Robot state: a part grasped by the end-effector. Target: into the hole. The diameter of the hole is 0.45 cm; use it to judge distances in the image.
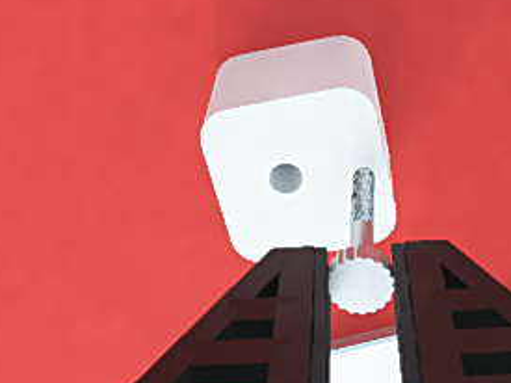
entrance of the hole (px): (285,178)
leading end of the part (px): (363,177)
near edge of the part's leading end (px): (364,166)
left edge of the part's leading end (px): (352,176)
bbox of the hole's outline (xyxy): [268, 163, 303, 193]
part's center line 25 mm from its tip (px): (360,284)
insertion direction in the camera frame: [-0.01, -0.52, 0.85]
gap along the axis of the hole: 0 mm
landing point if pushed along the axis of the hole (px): (363,176)
